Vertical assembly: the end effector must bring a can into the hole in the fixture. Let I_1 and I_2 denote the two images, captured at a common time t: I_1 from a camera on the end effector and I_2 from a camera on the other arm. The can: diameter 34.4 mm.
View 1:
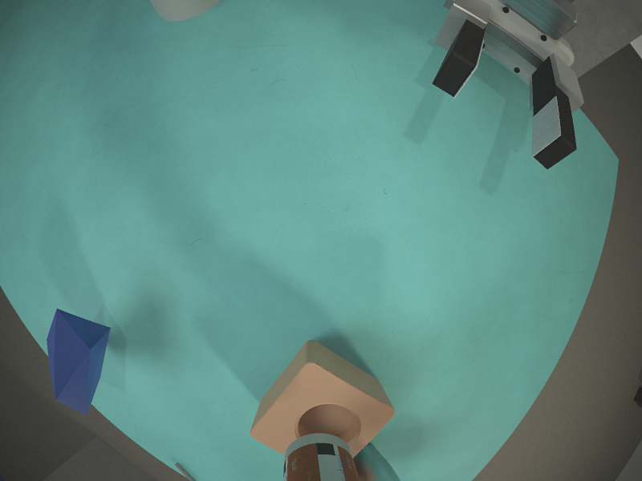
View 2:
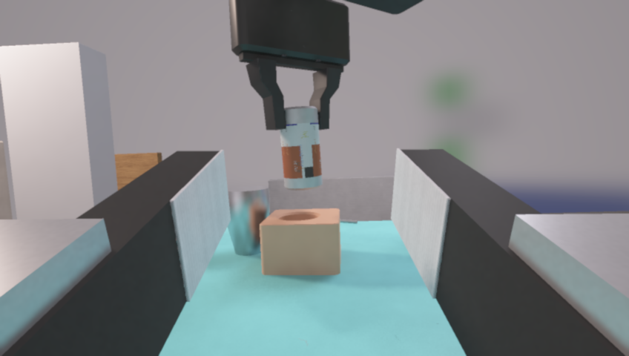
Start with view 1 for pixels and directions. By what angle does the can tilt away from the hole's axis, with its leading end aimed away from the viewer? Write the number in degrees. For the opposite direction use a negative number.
1
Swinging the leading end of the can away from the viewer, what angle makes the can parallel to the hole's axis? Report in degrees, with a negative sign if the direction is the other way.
-1
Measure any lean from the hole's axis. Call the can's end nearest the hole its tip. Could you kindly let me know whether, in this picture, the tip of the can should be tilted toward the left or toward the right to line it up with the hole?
The tip should be tilted toward the right.
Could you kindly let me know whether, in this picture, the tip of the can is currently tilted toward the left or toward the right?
The tip is tilted toward the left.
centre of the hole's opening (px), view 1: [327, 429]
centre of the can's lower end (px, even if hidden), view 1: [317, 455]
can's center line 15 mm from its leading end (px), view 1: [319, 473]
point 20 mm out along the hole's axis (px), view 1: [329, 449]
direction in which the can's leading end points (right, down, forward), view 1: [-0.08, 0.05, 1.00]
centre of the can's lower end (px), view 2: [303, 187]
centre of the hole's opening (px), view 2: [298, 215]
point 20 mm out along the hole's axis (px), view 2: [297, 194]
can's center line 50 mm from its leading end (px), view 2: [299, 132]
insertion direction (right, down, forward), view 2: [0.04, 1.00, 0.09]
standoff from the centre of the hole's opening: 25 mm
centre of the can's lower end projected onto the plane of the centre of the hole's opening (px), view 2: [304, 214]
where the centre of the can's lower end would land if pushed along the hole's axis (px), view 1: [316, 429]
